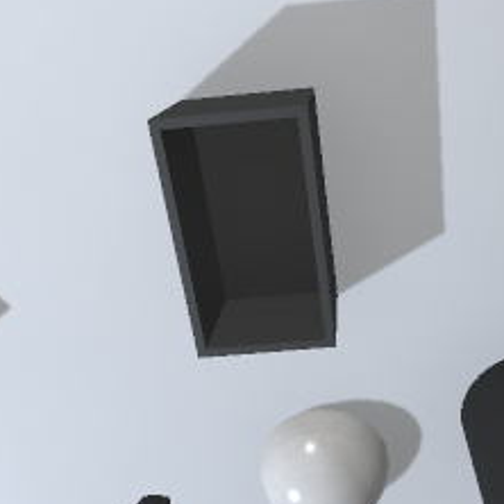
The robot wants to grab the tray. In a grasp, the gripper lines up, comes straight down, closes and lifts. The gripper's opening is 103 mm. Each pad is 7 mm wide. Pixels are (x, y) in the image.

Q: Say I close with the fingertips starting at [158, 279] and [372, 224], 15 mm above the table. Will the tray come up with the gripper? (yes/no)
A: yes
